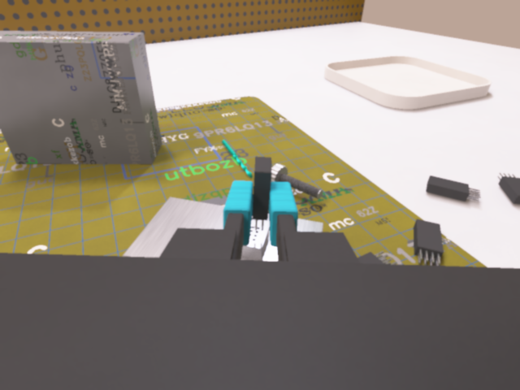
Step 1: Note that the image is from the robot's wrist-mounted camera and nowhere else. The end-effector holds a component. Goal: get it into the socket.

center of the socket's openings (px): [253, 233]
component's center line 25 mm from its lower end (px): [262, 171]
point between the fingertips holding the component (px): [261, 196]
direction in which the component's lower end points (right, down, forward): [-0.05, 0.82, 0.57]
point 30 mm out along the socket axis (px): [254, 174]
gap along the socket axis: 0.87 cm
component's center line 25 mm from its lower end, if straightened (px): [260, 171]
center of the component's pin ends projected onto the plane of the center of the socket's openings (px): [258, 239]

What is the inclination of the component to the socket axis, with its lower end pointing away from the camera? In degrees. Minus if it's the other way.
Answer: 0

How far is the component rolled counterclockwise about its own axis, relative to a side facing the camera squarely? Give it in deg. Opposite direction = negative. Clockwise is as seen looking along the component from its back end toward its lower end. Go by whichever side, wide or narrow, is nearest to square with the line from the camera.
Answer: 1

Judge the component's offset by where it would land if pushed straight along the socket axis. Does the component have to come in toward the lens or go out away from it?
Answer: out

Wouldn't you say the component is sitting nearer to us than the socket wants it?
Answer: Yes

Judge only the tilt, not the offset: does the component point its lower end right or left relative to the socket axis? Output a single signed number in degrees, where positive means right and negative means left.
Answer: -2
